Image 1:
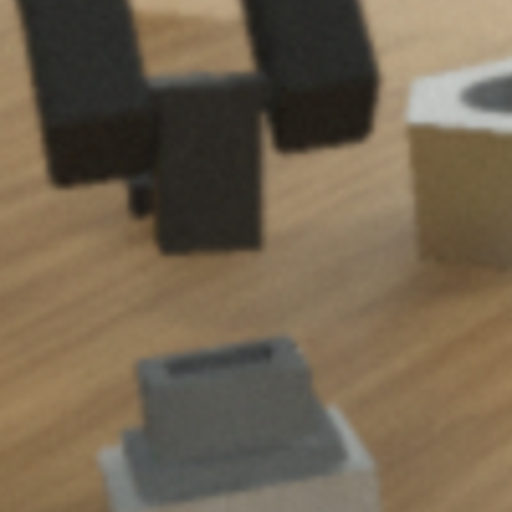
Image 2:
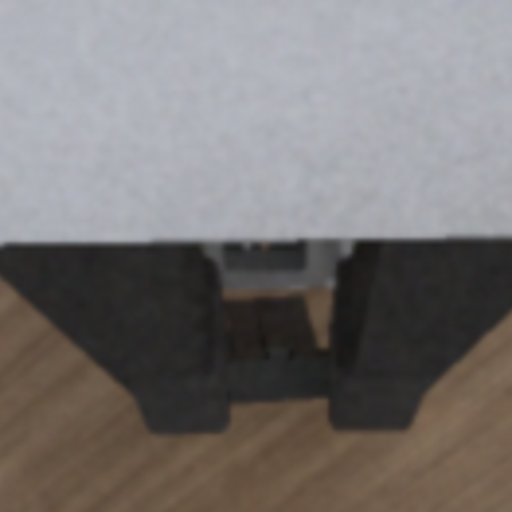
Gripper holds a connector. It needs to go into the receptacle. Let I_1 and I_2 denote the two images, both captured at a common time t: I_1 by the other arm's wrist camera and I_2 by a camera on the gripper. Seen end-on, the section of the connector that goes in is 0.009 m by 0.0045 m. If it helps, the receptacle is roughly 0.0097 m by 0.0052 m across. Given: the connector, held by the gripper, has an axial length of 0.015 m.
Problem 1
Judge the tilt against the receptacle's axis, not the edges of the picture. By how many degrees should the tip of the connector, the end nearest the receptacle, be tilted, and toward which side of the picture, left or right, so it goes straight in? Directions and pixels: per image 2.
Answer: 6.0° to the right
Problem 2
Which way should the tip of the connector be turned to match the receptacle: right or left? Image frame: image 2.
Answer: Right
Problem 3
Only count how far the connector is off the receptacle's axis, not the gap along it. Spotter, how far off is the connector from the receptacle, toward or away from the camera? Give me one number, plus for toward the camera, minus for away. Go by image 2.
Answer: -2.8 mm
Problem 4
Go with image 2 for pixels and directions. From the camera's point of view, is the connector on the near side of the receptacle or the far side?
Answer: The far side.
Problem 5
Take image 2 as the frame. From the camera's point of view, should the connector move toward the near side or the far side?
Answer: Toward the near side.
